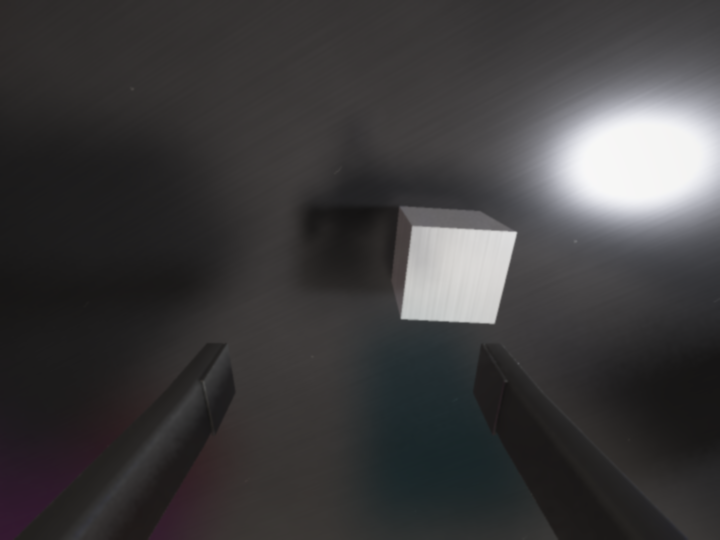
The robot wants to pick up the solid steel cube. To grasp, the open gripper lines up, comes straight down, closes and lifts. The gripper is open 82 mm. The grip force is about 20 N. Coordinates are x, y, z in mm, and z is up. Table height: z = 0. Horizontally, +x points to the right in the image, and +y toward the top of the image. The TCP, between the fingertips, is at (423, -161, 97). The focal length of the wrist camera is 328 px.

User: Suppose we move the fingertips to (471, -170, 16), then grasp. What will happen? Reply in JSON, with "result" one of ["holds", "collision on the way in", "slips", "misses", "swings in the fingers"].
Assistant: {"result": "holds"}
